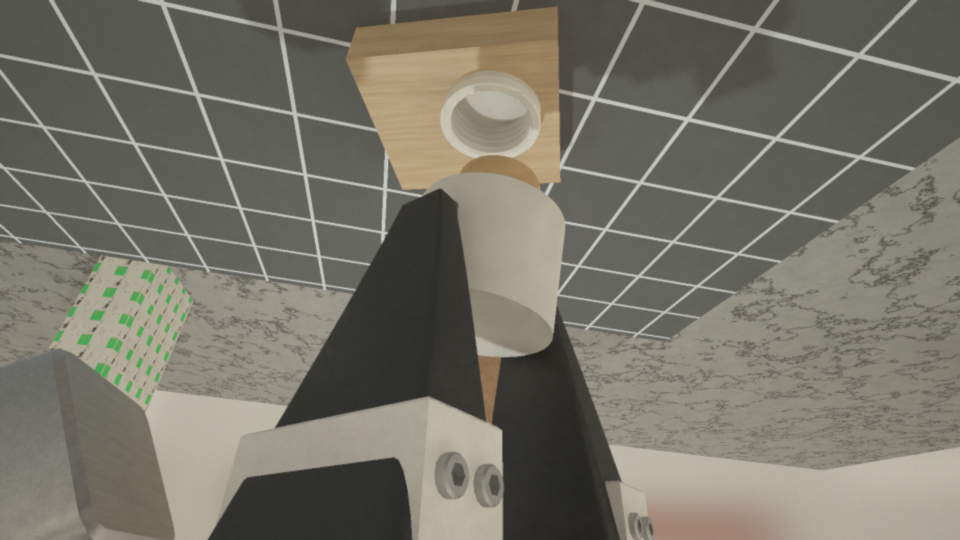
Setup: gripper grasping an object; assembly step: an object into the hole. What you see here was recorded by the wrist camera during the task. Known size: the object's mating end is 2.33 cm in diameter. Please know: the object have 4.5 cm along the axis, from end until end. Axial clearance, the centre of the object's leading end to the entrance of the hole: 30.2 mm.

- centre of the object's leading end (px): (499, 182)
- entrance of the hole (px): (490, 126)
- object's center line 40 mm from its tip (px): (473, 307)
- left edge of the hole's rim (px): (450, 123)
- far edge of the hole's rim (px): (488, 154)
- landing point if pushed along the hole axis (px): (504, 109)
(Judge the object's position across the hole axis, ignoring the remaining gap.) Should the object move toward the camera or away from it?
away
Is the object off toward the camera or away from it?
toward
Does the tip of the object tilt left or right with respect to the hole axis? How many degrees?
right, 6°
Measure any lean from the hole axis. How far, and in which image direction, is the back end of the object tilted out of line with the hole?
6° to the left
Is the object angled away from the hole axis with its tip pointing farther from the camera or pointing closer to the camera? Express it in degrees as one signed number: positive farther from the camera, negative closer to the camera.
-1
